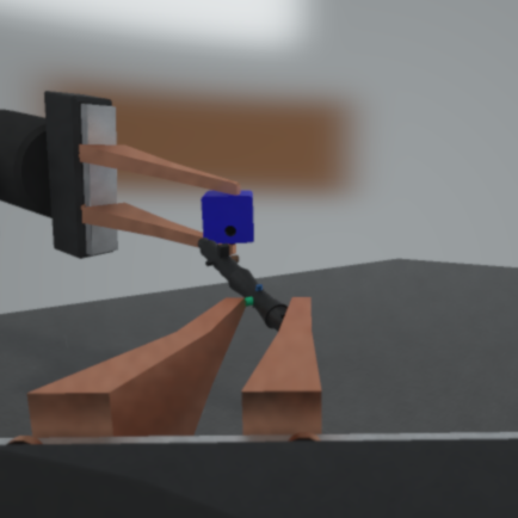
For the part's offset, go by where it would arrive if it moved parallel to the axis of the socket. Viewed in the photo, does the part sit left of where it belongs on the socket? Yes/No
Yes
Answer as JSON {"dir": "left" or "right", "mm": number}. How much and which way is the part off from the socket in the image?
{"dir": "left", "mm": 9.5}
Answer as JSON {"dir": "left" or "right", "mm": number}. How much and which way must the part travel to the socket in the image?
{"dir": "right", "mm": 9.5}
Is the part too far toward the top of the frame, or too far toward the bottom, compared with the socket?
Too far toward the top
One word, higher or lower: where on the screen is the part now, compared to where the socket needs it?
higher
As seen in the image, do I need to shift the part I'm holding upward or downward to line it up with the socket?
downward
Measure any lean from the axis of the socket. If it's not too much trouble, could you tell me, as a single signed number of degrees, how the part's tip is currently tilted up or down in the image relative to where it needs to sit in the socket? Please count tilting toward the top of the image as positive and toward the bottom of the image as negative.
+13.9°
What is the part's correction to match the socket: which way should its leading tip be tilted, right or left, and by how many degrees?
Right, 26.4 degrees
